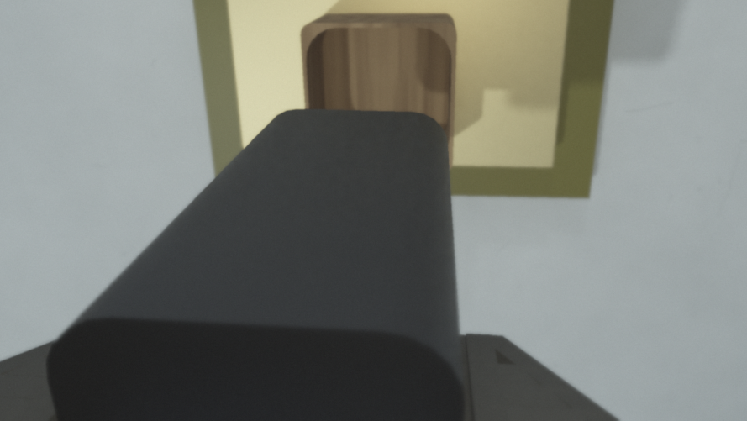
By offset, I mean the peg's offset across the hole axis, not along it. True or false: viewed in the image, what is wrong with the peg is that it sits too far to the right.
True
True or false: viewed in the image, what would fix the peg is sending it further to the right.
False
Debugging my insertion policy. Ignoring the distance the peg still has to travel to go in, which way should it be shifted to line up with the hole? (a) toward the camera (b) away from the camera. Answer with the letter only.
a
